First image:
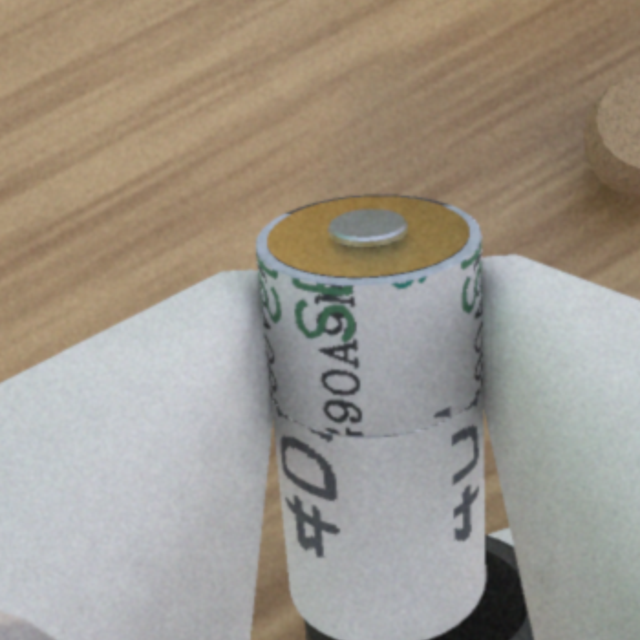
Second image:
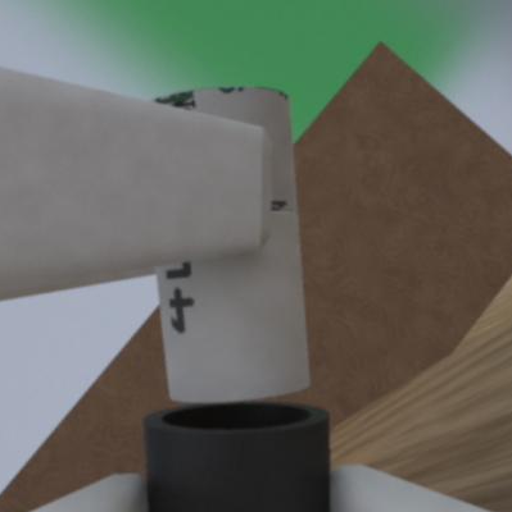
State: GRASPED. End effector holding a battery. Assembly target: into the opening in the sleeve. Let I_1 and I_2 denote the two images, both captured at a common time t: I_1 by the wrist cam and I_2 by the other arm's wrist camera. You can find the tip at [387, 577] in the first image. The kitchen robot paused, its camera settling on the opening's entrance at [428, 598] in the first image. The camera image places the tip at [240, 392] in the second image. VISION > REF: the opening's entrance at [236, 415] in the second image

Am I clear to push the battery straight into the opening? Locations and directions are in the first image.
No. Swing the battery's back end 3.6 degrees farther from the camera, pivoting on its tip. Move the battery 5 mm right. Then guide it straight in.
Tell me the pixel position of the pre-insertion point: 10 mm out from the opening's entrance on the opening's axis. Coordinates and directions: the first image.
[425, 535]
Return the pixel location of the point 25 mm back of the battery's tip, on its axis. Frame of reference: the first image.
[378, 418]
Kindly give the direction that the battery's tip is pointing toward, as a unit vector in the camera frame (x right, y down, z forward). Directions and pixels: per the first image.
[0.04, 0.91, 0.41]
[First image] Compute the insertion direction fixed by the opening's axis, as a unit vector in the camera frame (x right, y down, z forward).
[0.04, 0.93, 0.35]
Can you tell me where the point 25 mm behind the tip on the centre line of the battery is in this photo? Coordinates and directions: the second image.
[227, 254]
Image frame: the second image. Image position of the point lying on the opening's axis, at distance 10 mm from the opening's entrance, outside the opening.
[234, 360]
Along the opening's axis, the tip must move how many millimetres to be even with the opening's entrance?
3 mm
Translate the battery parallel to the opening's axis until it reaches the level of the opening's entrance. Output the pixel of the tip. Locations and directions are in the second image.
[240, 410]
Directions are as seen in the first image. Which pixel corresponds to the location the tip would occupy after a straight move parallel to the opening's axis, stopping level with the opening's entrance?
[388, 599]
